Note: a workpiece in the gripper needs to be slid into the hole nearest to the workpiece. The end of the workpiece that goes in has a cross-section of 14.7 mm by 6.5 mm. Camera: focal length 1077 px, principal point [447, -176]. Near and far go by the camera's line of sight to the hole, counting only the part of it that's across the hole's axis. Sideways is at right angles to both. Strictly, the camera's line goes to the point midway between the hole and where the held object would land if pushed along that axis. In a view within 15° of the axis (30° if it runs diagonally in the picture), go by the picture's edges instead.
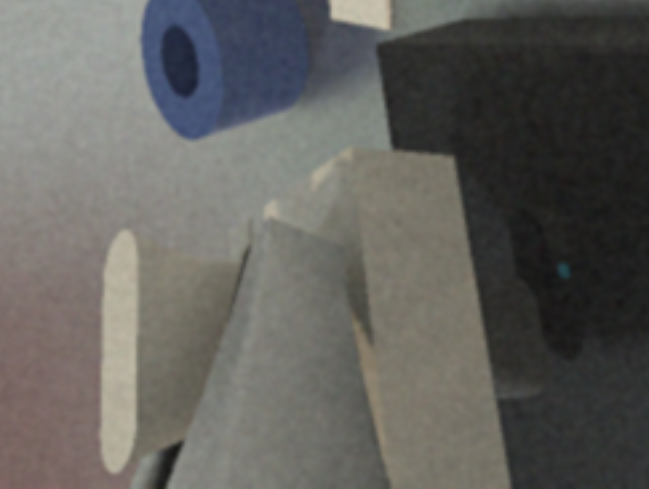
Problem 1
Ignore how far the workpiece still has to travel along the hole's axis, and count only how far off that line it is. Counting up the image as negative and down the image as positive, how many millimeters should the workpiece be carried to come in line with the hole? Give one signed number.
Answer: -8 mm
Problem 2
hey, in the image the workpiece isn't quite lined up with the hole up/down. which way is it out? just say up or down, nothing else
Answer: down
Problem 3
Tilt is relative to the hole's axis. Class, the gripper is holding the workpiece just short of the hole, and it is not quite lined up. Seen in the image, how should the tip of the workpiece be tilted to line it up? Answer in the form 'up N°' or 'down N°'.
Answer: up 20°
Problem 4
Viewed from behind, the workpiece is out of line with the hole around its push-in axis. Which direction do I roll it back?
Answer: Clockwise
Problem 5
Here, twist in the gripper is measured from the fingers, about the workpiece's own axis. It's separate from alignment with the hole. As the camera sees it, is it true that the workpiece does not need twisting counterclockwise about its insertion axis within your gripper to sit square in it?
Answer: No
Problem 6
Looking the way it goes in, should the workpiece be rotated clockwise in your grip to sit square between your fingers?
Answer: No
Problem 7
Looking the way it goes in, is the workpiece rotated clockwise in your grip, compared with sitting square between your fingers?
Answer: Yes
